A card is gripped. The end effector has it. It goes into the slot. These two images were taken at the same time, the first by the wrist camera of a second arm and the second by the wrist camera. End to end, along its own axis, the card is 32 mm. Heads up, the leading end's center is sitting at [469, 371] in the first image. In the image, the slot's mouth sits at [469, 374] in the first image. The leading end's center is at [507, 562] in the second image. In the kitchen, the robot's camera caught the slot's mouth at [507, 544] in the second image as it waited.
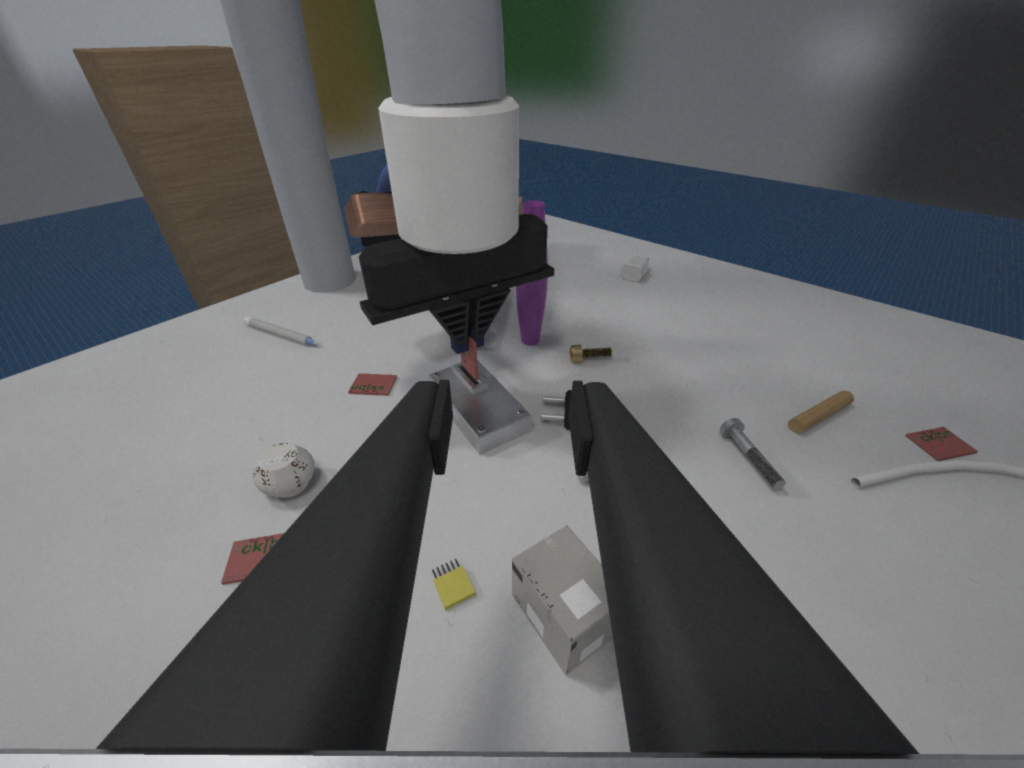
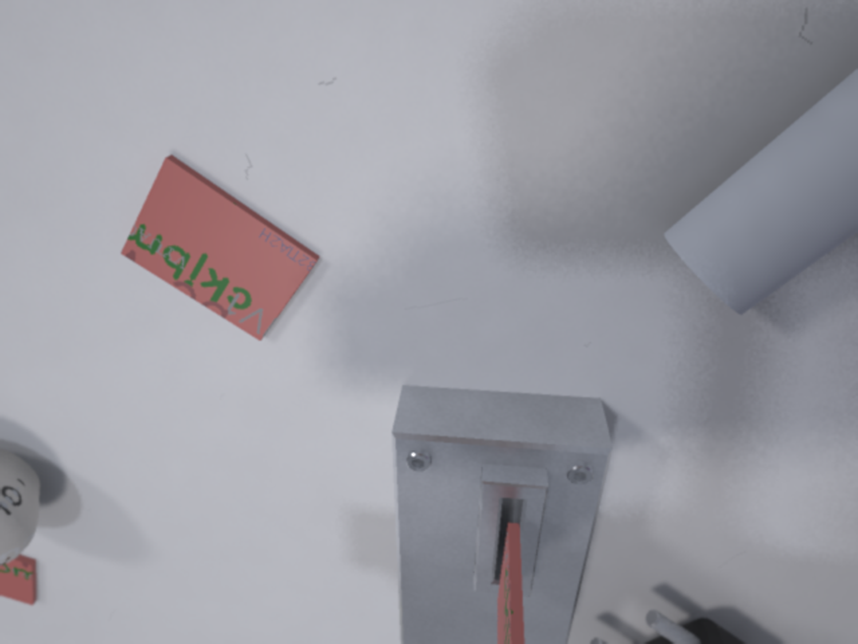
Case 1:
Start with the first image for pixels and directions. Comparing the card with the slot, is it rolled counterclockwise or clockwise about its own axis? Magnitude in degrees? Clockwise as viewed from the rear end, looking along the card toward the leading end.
1° clockwise
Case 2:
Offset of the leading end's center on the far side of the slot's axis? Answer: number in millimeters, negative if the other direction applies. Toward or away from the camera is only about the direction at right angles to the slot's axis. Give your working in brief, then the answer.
The first image: leading end at [469, 371], slot at [469, 374]
The second image: leading end at [507, 562], slot at [507, 544]
Let g be the gap along the axis, d the offset away from the first image's camera, and s the offset to the right in the first image
s ≈ 0.7 mm
In the first image it looks 1.7 mm out along the axis: 0.8 g + 0.6 d = 1.7
In the second image it looks 3.4 mm out along the axis: 0.79 g - 0.53 d + 0.31 s = 3.4
Solving: g = 3.1 mm, d = -1.3 mm
=> -1.3
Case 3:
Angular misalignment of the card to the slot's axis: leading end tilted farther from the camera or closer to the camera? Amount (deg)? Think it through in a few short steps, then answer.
If it were straight, the card would be seen about 53° from end-on
It's seen about 53° from end-on
Its rear end leans 53 - 53 = 0°
=> 0°
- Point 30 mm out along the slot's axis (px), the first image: [466, 340]
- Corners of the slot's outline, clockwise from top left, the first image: [458, 366], [463, 364], [479, 382], [474, 384]
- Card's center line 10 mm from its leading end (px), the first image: [468, 360]
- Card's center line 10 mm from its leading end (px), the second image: [508, 609]
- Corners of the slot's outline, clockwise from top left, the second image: [502, 499], [523, 501], [512, 584], [494, 582]
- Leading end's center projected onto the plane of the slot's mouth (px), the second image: [507, 549]
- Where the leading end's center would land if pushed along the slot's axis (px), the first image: [470, 375]
